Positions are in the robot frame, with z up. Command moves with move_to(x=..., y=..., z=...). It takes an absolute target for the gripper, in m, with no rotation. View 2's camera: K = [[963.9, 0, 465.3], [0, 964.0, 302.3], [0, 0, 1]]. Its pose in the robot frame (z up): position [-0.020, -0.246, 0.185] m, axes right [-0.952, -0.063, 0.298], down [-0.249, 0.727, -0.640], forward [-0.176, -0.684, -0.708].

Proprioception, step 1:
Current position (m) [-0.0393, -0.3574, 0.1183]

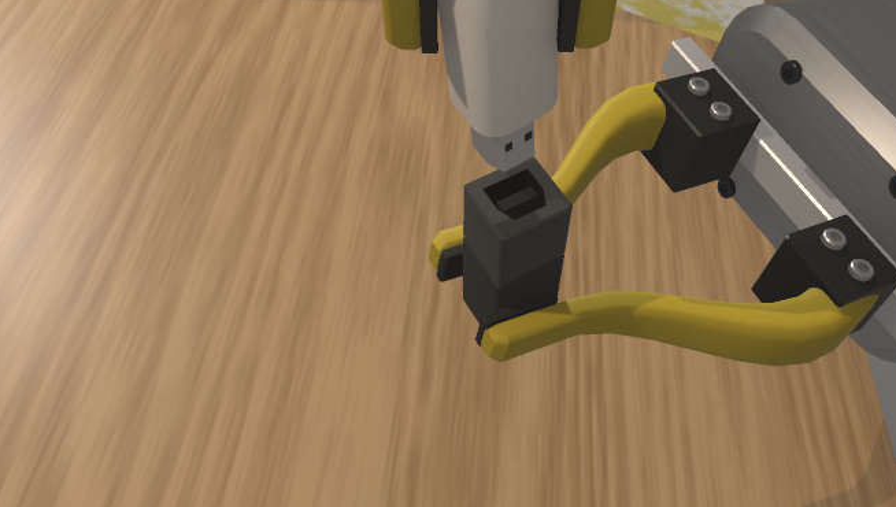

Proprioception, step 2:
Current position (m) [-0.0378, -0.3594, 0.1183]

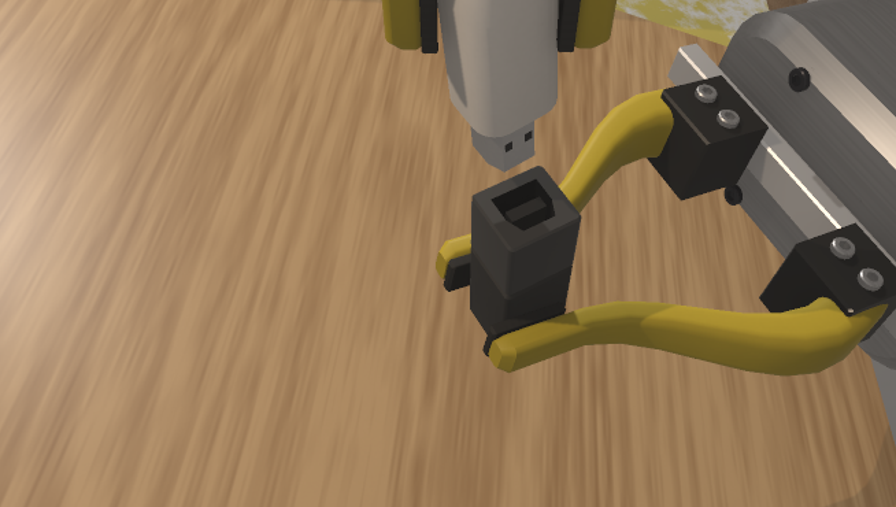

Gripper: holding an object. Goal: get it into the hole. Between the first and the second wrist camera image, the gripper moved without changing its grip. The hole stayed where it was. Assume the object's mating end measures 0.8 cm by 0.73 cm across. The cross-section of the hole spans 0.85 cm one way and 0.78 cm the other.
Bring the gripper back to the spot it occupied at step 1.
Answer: move_to(x=-0.0393, y=-0.3574, z=0.1183)
